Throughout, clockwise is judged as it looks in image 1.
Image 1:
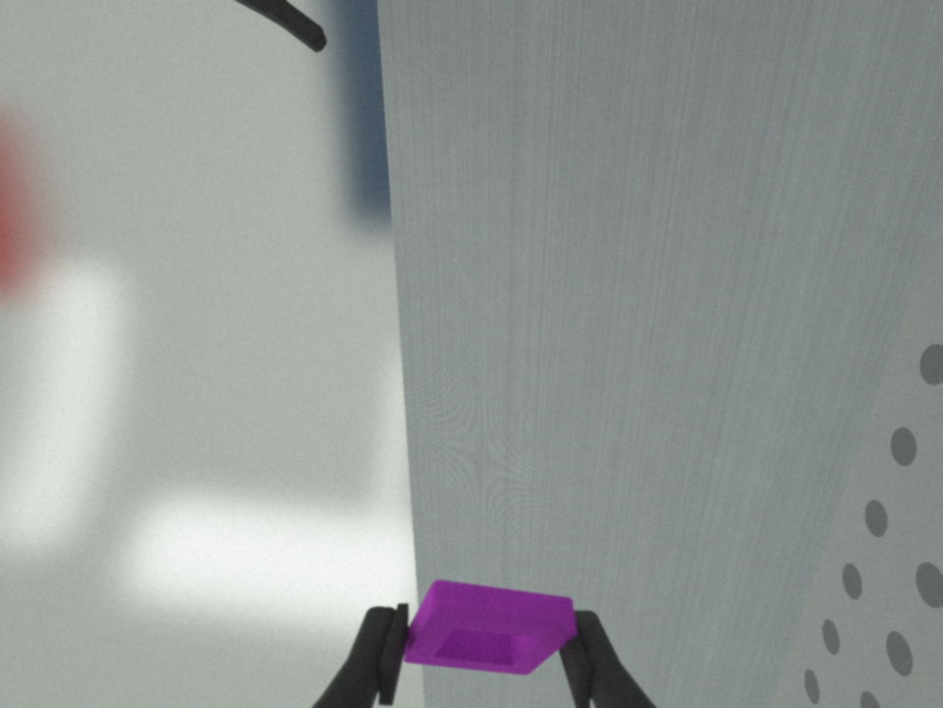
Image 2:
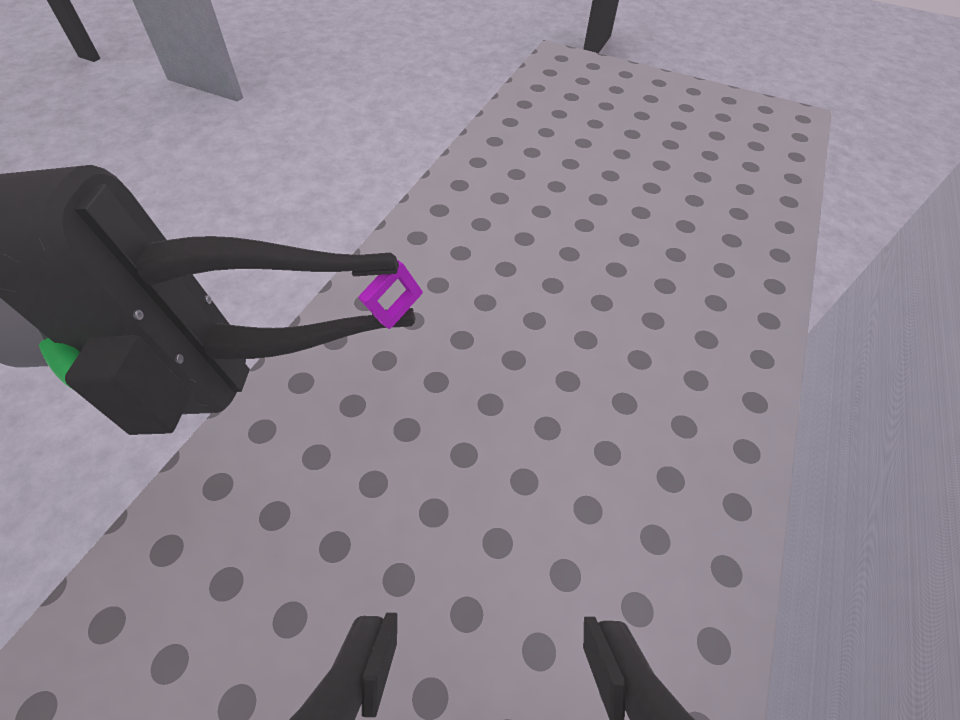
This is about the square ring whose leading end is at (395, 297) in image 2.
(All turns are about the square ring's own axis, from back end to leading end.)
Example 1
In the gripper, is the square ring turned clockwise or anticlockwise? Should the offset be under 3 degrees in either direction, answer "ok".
clockwise
